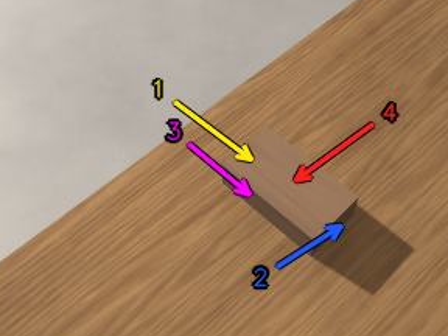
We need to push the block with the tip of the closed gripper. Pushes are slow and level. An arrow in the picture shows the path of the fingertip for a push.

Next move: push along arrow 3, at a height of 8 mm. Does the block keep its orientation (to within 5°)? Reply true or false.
false
